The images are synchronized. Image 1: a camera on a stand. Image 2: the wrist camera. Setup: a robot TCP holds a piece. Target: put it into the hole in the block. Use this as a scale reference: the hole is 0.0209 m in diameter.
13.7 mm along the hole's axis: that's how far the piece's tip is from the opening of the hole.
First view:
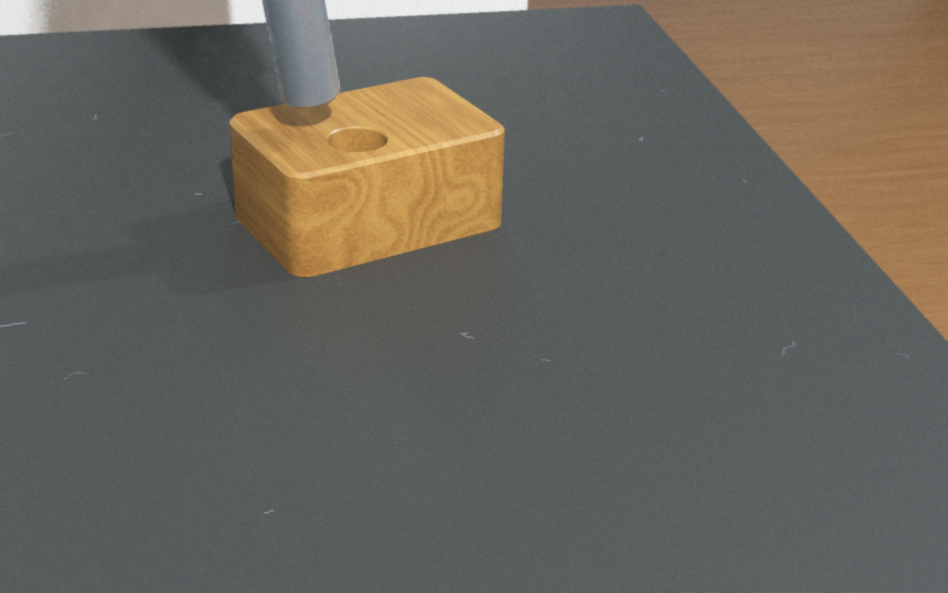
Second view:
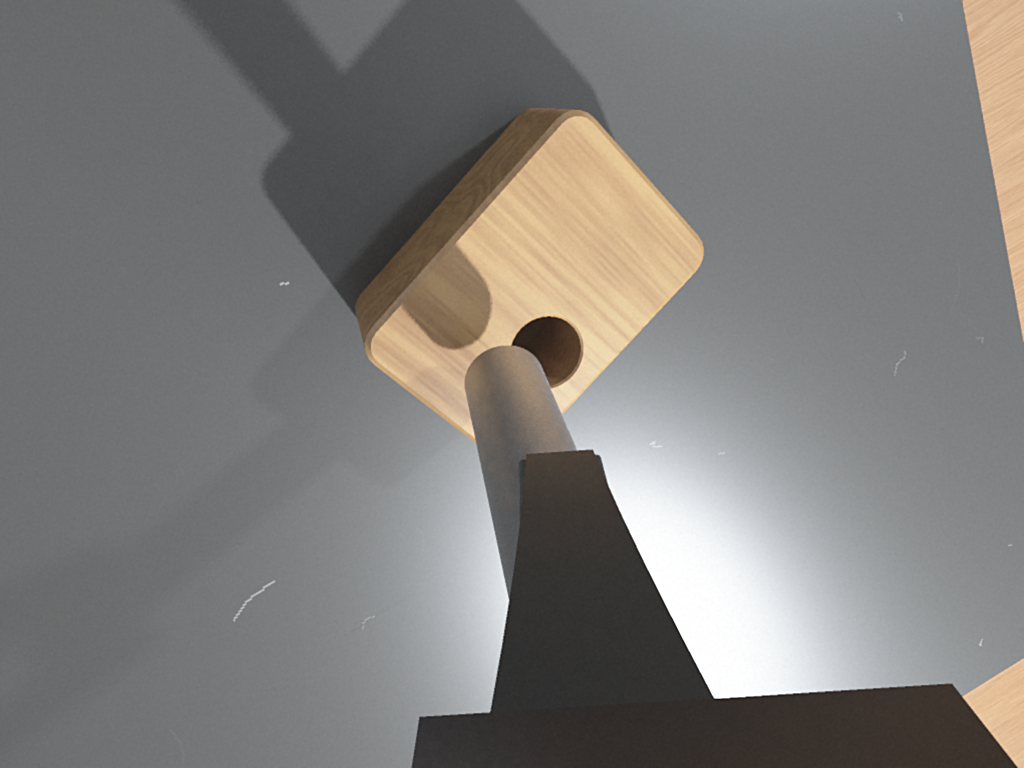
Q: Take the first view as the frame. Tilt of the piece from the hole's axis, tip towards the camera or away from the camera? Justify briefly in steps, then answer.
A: If it were straight, the piece would be seen about 67° from end-on
It's seen about 64° from end-on
Its back end leans 67 - 64 = 3° towards the camera, so its tip points away from the camera
Answer: Away
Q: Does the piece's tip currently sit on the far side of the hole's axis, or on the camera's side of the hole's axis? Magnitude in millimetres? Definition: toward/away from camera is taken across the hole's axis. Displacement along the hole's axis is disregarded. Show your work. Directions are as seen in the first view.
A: The first view: tip at (311, 98), hole at (357, 138)
The second view: tip at (503, 378), hole at (546, 352)
Let g be the gap along the axis, d the offset away from the first view's camera, and s the offset to the right in the first view
s ≈ -15.4 mm
In the first view it looks 14.1 mm out along the axis: 0.91 g + 0.41 d + 0.01 s = 14.1
In the second view it looks -2.9 mm out along the axis: 0.42 g - 0.84 d + 0.33 s = -2.9
Solving: g = 13.7 mm, d = 4.3 mm
Answer: 4.3 mm to the far side
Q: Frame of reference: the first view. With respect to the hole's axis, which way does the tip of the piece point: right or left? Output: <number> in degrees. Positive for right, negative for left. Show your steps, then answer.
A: Tip at (311, 98)
30 mm back along its center line: (296, 17)
If it were straight, that would be at (308, 15)
The difference has a component of 12.0 px left
At about 3.0 px/mm, that's 12.0 / 3.0 = 4.0 mm
Its back end leans asin(4.0 / 30) = 8° that way, so its tip points right
Answer: 8
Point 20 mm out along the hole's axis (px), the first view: (356, 85)
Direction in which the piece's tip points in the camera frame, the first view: [0.10, 0.82, 0.56]
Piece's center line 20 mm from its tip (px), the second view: (515, 415)
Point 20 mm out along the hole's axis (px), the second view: (569, 376)
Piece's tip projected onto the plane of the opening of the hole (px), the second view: (491, 362)
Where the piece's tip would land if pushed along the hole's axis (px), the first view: (312, 134)
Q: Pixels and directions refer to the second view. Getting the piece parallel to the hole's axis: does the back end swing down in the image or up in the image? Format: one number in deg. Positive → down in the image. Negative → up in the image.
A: -6
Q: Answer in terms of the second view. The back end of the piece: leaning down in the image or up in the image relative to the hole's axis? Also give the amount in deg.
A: 6° down
